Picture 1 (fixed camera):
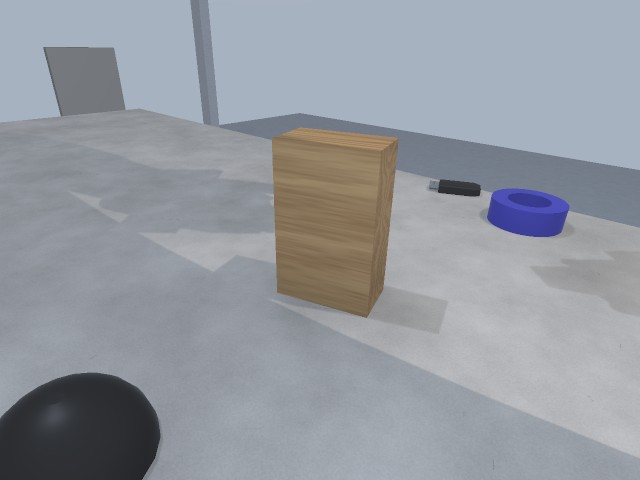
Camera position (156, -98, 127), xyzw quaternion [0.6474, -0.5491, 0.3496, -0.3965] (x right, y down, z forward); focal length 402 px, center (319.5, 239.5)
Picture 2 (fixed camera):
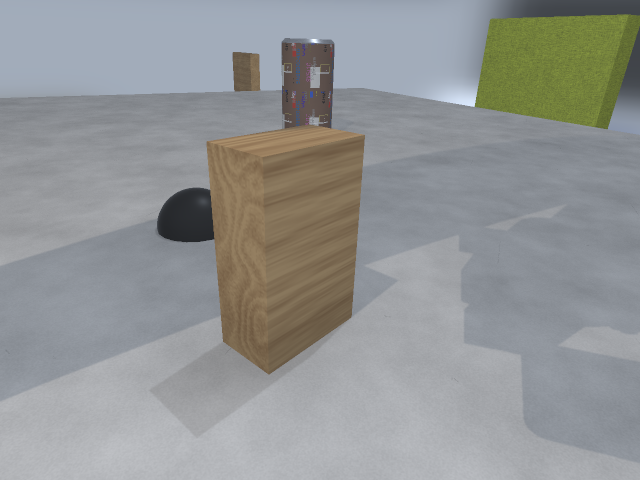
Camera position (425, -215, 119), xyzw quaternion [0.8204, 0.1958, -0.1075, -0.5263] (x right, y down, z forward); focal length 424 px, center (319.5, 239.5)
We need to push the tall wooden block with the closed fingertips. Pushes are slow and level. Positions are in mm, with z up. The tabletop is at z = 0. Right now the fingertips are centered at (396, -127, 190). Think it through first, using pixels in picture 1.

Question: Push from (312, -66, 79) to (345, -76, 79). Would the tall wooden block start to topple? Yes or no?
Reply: Center of mass: (333, 221)
Path: (299, 172) to (333, 154)
The push is 79 mm up, and the edge of the base is 15 mm past the center of mass.
Tipping takes table friction over about 0.2, and most tables have more.
Answer: Yes
